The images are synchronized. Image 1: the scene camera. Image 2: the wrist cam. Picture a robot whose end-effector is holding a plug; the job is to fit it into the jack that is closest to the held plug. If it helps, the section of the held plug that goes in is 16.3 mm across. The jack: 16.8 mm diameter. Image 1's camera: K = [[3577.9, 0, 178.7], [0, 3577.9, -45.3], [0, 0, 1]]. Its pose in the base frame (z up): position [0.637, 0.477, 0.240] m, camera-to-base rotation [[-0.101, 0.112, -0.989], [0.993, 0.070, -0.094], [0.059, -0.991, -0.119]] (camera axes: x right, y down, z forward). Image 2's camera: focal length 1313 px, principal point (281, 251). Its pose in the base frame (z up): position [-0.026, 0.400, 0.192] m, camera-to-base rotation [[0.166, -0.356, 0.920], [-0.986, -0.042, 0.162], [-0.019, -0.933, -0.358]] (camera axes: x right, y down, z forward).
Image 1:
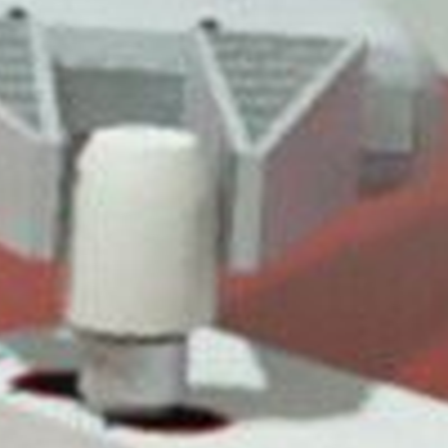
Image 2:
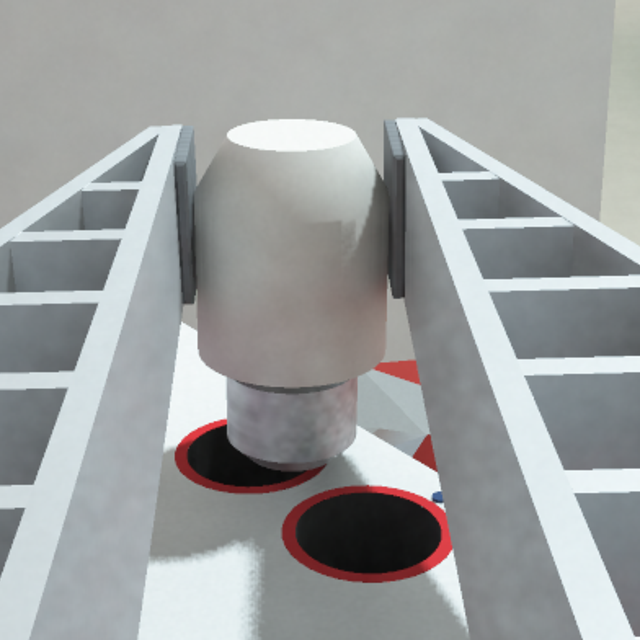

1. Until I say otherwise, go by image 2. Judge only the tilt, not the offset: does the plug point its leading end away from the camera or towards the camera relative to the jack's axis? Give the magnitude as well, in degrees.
towards, 2°
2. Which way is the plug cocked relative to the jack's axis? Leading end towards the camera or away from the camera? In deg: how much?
towards, 2°
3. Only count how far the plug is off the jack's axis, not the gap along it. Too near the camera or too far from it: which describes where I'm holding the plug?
Too near the camera.
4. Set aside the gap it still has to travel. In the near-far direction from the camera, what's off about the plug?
It's too near the camera.
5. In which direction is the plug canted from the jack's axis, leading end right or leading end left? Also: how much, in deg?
left, 1°
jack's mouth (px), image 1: (166, 419)
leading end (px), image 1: (133, 406)
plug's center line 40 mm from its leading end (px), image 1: (144, 143)
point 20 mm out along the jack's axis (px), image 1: (174, 287)
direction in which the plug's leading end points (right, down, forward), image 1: [-0.04, 0.99, 0.15]
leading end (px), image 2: (291, 449)
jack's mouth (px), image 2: (252, 452)
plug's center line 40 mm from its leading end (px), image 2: (291, 141)
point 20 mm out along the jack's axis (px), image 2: (248, 309)
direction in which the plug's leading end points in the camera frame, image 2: [0.00, 0.94, 0.33]
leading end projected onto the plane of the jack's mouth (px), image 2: (291, 458)
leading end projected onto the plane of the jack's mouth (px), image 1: (132, 415)
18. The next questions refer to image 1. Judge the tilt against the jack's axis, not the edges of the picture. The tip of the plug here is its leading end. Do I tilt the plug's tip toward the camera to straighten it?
Yes.
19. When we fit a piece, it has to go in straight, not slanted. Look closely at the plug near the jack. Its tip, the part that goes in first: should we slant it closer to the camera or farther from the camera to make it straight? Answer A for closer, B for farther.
A
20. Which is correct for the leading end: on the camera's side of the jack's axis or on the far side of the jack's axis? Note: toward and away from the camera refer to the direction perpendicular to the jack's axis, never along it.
far side
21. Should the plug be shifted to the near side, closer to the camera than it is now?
Yes
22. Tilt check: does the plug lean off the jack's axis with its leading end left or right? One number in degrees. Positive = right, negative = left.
1
